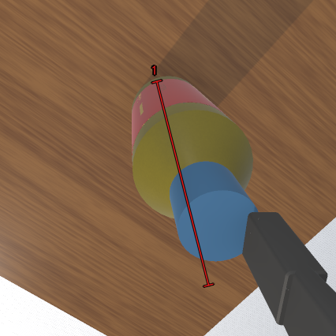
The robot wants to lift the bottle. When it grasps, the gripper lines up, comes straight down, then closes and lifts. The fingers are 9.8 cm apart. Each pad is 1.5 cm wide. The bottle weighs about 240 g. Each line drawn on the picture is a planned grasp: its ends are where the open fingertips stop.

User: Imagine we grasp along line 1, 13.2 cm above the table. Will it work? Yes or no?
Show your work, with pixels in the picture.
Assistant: Open fingertips: [156, 81] and [208, 285]
Way in: clear.
The fingers overlap it by 2.5 cm from their tips.
Width at the pads: 2.7 cm
Once gripped, the pads press on it head-on.
Weight: about 240 g
Center of mass: [178, 138], 0.8 cm horizontally from the middle of where it's gripped
The pads can hold that.
Answer: Yes
